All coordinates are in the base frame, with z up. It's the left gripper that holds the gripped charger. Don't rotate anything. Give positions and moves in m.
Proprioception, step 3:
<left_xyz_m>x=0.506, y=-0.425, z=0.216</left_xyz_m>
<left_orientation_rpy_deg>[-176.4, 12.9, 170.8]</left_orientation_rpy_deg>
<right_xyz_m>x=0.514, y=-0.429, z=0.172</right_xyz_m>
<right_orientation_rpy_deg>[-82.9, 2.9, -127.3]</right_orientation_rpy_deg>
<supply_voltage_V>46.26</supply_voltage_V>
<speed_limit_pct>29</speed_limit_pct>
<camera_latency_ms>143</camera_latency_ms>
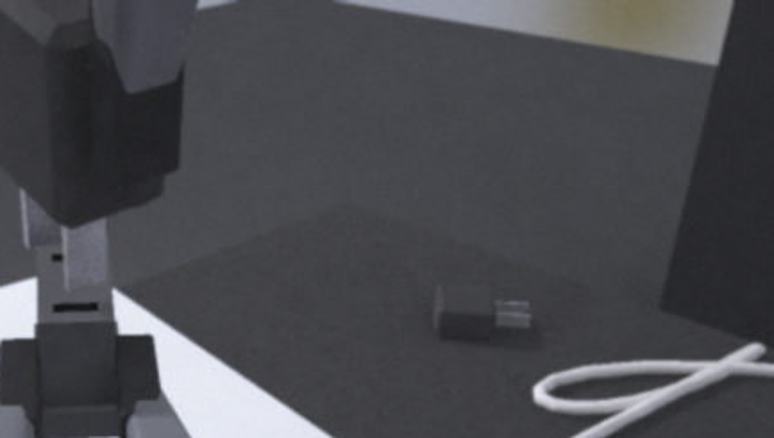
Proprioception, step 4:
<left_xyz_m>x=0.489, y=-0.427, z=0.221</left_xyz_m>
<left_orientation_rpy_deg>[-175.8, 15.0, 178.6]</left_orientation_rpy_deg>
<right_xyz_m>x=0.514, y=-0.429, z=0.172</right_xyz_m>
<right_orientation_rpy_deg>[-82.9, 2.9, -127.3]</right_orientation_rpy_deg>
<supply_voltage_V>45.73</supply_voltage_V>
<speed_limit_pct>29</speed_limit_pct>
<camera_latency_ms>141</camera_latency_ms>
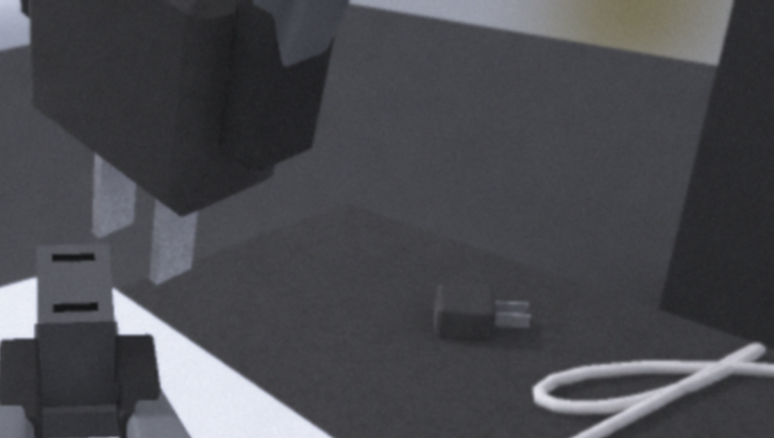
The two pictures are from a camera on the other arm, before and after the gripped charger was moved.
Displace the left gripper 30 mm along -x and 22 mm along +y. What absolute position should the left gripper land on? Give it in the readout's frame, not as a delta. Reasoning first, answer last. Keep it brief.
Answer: Now at x=0.489, y=-0.427, z=0.221
Move by x=-0.030, y=0.022, z=0.000
x: 0.489 - 0.030 = 0.459
y: -0.427 + 0.022 = -0.405
z: 0.221 + 0.000 = 0.221
Final answer: x=0.459, y=-0.405, z=0.221
